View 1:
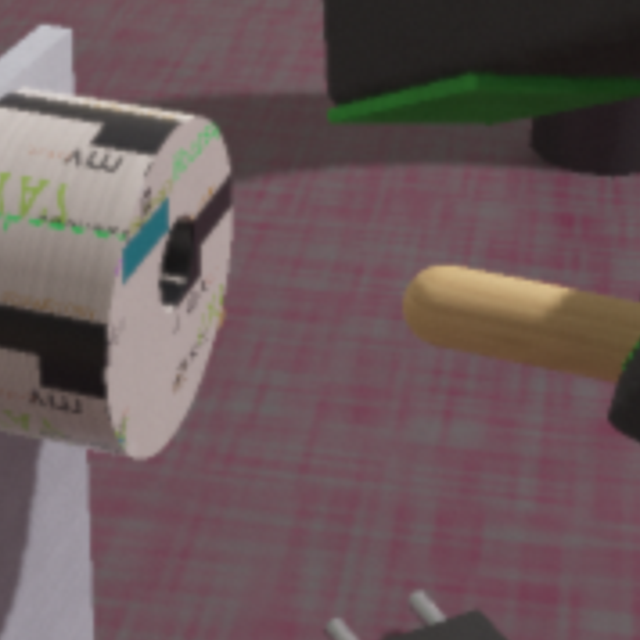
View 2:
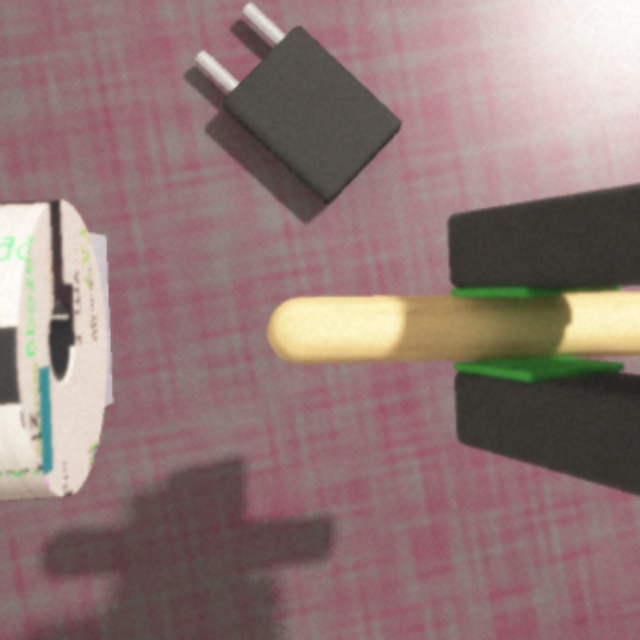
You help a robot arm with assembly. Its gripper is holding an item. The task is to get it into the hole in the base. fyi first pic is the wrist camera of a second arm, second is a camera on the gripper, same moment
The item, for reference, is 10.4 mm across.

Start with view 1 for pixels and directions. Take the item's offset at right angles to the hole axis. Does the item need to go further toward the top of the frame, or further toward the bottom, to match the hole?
Further toward the bottom
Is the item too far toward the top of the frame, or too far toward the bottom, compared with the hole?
Too far toward the top
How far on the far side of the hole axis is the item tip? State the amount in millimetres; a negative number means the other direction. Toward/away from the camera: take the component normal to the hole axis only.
-0.5
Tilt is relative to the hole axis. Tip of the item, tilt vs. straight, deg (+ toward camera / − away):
-2°
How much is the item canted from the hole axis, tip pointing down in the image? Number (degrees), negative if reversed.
-1
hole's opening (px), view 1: (177, 262)
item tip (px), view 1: (405, 298)
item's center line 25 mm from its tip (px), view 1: (598, 336)
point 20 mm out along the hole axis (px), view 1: (323, 289)
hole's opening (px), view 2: (61, 341)
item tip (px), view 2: (268, 331)
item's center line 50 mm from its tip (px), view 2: (580, 325)
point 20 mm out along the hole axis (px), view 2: (197, 334)
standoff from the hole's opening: 30.9 mm
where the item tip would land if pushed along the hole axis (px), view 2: (60, 342)
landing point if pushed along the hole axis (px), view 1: (177, 256)
